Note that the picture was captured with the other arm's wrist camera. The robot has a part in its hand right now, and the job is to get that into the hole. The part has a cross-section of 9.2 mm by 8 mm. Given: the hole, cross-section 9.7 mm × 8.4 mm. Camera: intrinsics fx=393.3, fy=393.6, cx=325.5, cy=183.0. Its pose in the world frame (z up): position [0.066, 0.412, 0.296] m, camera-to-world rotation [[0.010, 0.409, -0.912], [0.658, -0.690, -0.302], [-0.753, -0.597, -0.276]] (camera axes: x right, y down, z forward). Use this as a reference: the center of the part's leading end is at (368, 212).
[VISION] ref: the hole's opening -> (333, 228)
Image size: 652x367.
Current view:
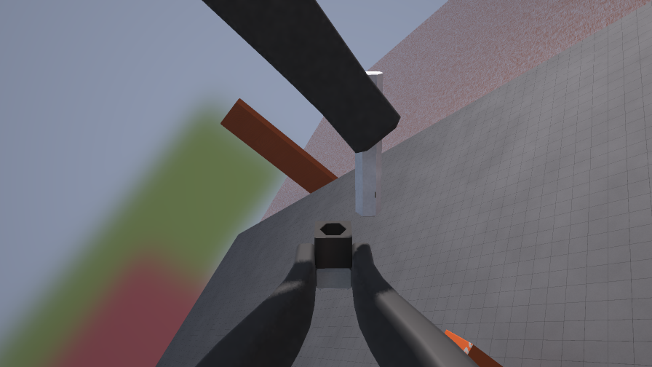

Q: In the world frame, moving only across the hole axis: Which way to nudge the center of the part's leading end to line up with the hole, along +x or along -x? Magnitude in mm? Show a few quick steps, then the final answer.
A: Move right ≈ -12.8 mm, along [0.07, 0.67, -0.74]
Move farther from the camera ≈ -1.9 mm, along [-1.00, 0.05, -0.05]
x: -12.8 × 0.07 + -1.9 × -1.0 = 1.0 mm
Answer: +x, 1.0 mm
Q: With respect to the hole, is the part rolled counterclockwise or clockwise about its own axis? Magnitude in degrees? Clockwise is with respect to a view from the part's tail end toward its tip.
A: 0°
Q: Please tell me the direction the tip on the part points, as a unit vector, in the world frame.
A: [0.06, -0.73, -0.68]
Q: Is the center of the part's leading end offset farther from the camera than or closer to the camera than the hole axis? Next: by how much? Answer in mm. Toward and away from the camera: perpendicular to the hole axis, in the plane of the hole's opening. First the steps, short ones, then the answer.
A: Tip at (368, 212), hole at (333, 228)
Gap along the axis ≈ 6.1 mm
Pushed straight in, it lands at (367, 226)
Its miss has a component of 2.7 px farther from the camera
Scale that way ≈ 1.39 px/mm
Offset = 2.7 / 1.39 = 1.9 mm
Answer: farther, 1.9 mm
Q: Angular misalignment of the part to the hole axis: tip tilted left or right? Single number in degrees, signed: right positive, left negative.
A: 1
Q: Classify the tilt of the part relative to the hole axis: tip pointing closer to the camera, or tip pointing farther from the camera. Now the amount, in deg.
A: closer, 3°
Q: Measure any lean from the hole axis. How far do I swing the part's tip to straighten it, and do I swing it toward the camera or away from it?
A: 3°, away from the camera
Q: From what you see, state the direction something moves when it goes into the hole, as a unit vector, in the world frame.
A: [0.00, -0.74, -0.67]
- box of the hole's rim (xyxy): [320, 223, 345, 235]
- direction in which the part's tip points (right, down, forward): [0.04, 0.93, 0.36]
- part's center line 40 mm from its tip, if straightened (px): (371, 102)
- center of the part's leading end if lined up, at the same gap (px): (332, 214)
